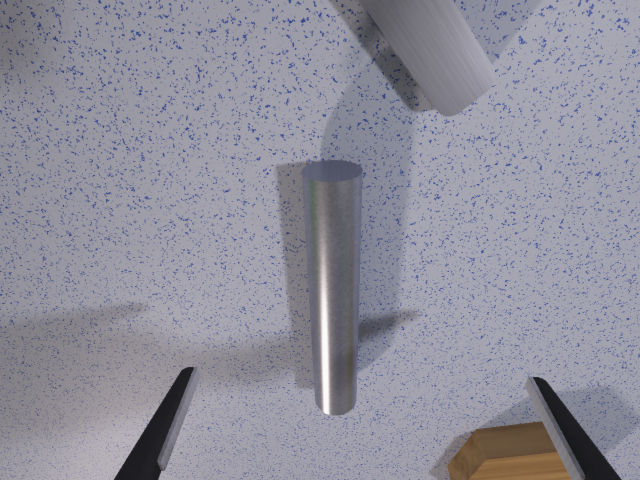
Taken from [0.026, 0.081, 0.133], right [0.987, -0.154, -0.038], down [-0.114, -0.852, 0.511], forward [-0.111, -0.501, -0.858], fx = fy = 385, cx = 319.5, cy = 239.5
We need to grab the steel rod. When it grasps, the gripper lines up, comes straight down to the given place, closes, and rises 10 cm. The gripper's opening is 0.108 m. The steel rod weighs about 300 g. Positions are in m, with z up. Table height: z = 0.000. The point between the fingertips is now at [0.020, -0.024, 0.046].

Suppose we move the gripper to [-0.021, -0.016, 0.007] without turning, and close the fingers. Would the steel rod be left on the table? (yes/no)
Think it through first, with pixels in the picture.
Open fingertips: [129, 292] and [385, 298]
Their height above the table: 0.007 m
Way in: clear.
The fingers overlap it by 0.013 m from their tips.
Width at the pads: 0.020 m
Once gripped, the pads press on it head-on.
Weight: about 300 g
Center of mass: [334, 304], 0.002 m horizontally from the middle of where it's gripped
The pads can hold that.
Answer: no

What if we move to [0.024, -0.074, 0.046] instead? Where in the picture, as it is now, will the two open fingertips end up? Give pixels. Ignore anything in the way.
[248, 455] and [522, 465]
